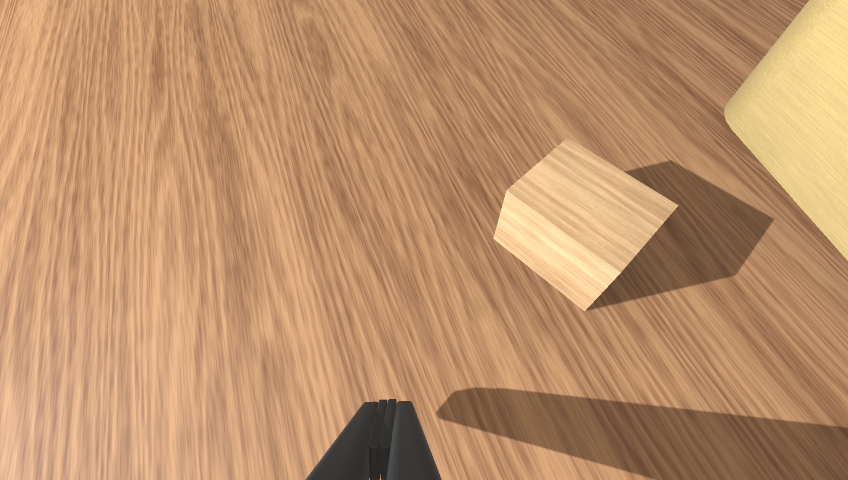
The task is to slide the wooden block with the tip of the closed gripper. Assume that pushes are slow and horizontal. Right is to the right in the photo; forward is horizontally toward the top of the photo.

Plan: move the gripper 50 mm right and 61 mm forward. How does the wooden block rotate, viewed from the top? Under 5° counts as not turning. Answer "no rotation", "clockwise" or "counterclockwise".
clockwise

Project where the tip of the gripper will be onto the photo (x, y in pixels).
(540, 220)

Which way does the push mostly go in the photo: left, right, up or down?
up

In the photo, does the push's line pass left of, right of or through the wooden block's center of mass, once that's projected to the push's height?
Left of it
